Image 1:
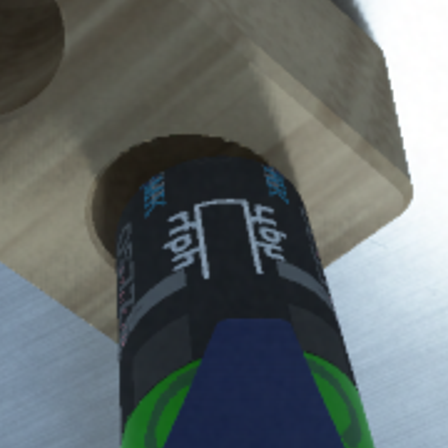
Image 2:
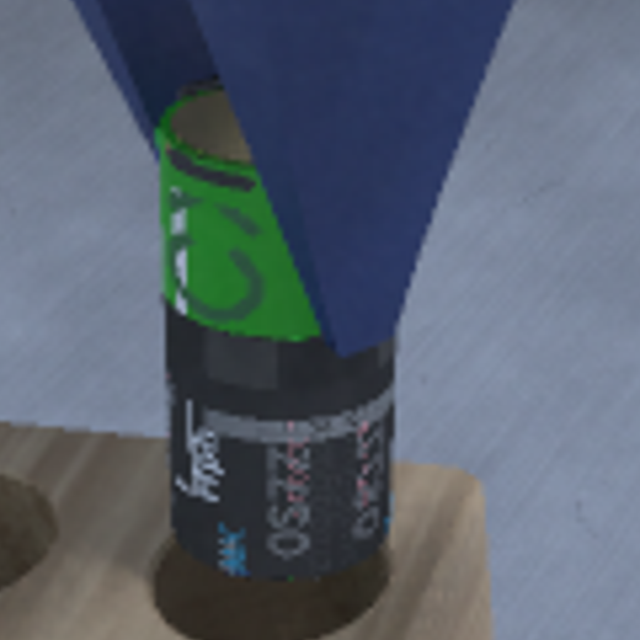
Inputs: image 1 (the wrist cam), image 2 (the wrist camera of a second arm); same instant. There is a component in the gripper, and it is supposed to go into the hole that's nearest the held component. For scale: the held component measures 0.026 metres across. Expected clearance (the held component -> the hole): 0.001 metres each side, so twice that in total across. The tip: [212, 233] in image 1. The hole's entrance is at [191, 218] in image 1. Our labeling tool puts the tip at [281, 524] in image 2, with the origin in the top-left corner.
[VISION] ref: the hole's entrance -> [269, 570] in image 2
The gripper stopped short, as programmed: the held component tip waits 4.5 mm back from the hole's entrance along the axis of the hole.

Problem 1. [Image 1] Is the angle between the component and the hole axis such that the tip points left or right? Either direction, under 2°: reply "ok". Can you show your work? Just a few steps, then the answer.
Tip at [212, 233]
10 mm back along its center line: [221, 289]
If it were straight, that would be at [209, 292]
The difference has a component of 11.6 px right
At about 7.96 px/mm, that's 11.6 / 7.96 = 1.5 mm
Its tail end leans asin(1.5 / 10) = 9° that way, so its tip points left
=> Left

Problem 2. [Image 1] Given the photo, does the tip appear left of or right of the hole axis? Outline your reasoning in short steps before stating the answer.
Tip at [212, 233], hole at [191, 218]
Gap along the axis ≈ 4.5 mm
Pushed straight in, it lands at [213, 209]
Its miss has a component of 22.0 px right
Scale that way ≈ 7.18 px/mm
Offset = 22.0 / 7.18 = 3.1 mm
=> Right

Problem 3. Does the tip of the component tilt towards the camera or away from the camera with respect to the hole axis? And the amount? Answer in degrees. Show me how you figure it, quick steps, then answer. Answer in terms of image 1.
If it were straight, the component would be seen about 44° from end-on
It's seen about 42° from end-on
Its tail end leans 44 - 42 = 2° towards the camera, so its tip points away from the camera
=> Away, 2°

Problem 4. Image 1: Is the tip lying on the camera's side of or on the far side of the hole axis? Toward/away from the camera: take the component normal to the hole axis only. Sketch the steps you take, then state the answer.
Image 1: tip at [212, 233], hole at [191, 218]
Image 2: tip at [281, 524], hole at [269, 570]
Let g be the gap along the axis, d the offset away from image 1's camera, and s the offset to the right in image 1
s ≈ 3.1 mm
In image 1 it looks 1.7 mm out along the axis: 0.69 g + 0.72 d - 0.01 s = 1.7
In image 2 it looks 5.2 mm out along the axis: 0.79 g - 0.58 d + 0.2 s = 5.2
Solving: g = 4.4 mm, d = -1.9 mm
=> Camera's side
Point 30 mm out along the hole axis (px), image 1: [175, 413]
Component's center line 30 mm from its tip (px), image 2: [281, 294]
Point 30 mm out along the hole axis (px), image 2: [236, 359]
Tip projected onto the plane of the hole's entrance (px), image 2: [286, 553]

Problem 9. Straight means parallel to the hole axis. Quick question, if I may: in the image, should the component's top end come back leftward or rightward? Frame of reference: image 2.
It should come back 7° leftward.

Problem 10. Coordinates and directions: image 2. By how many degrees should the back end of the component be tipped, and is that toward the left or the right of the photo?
7°, toward the left.
